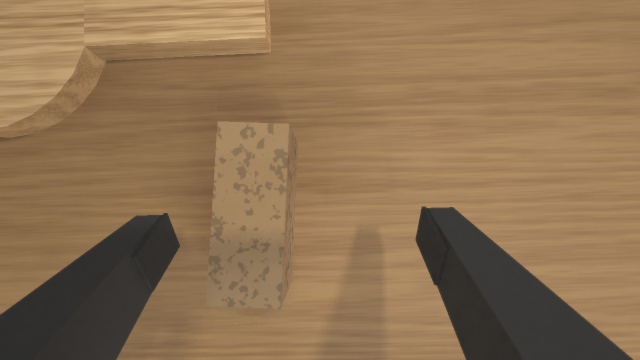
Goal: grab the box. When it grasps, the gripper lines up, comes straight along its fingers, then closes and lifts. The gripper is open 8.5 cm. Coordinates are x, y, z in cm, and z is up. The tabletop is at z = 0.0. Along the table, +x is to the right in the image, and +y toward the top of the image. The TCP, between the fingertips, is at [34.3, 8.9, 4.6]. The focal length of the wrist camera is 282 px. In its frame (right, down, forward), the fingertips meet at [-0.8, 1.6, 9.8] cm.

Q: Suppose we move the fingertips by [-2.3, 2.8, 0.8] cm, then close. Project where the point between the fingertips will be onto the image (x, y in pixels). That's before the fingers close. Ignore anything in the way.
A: [224, 144]

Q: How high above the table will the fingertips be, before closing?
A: 5.4 cm

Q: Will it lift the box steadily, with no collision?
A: No

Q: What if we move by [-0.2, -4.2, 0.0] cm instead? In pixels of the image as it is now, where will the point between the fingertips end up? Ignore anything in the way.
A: [287, 350]

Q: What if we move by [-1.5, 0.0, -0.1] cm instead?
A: [255, 226]

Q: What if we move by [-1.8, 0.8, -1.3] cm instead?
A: [254, 203]

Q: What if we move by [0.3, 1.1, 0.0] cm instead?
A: [305, 193]

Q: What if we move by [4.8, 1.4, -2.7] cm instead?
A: [409, 188]
